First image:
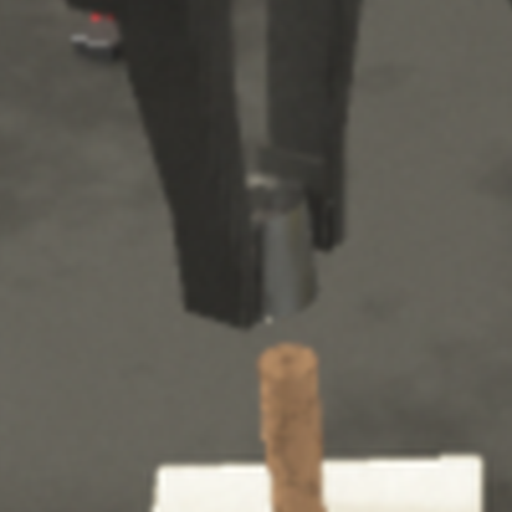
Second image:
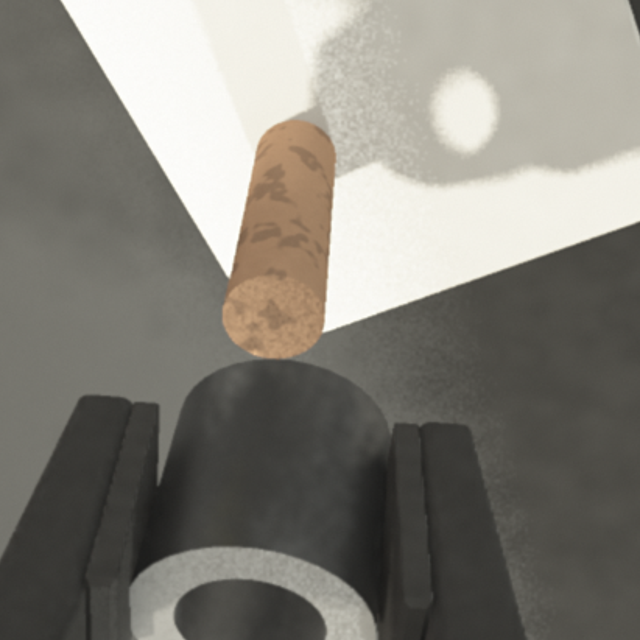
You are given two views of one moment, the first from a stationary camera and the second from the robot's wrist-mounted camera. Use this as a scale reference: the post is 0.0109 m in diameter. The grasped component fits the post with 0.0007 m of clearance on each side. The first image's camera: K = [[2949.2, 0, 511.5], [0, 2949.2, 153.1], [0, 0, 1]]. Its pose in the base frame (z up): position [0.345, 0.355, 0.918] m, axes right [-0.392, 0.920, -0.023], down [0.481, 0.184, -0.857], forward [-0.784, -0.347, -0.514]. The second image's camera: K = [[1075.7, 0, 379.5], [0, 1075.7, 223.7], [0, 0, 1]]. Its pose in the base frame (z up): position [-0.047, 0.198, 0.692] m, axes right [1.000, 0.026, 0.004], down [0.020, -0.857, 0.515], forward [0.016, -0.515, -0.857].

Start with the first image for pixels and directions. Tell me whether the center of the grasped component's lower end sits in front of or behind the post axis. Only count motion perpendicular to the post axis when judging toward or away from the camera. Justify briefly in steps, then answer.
The first image: leading end at (265, 297), post at (287, 361)
The second image: leading end at (285, 433), post at (273, 317)
Let g be the gap along the axis, d the offset away from the first image's camera, and s the offset to the right in the first image
s ≈ -3.1 mm
In the first image it looks 12.1 mm out along the axis: 0.82 g + 0.57 d = 12.1
In the second image it looks 2.5 mm across the axis (right is positive): -0.8 d - 0.6 s = 2.5
Solving: g = 15.3 mm, d = -0.8 mm
Answer: In front

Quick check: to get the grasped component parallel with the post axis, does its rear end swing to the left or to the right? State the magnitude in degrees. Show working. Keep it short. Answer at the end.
Leading end at (265, 297)
20 mm back along its center line: (251, 201)
If it were straight, that would be at (258, 206)
The difference has a component of 6.3 px to the left
At about 5.5 px/mm, that's 6.3 / 5.5 = 1.1 mm
Its rear end leans asin(1.1 / 20) = 3° that way, so its leading end points to the right
Answer: Right, 3°

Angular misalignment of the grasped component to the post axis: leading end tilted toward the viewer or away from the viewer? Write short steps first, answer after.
Leading end at (265, 297)
20 mm back along its center line: (251, 201)
If it were straight, that would be at (258, 206)
The difference has a component of 6.4 px away from the viewer
At about 2.88 px/mm, that's 6.4 / 2.88 = 2.2 mm
Its rear end leans asin(2.2 / 20) = 6° that way, so its leading end points toward the viewer
Answer: Toward
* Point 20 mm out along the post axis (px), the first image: (280, 272)
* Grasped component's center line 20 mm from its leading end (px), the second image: (250, 622)
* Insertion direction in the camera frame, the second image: [0.00, -0.52, 0.86]
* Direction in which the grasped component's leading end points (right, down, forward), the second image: [0.07, -0.60, 0.80]
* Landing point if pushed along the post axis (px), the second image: (295, 336)
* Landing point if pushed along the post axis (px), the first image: (270, 365)

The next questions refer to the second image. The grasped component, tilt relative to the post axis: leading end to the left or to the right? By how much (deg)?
Right, 3°

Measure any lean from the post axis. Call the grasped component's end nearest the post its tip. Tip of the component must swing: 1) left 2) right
1

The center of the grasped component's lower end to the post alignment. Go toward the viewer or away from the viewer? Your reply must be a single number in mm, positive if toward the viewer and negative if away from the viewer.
2.1
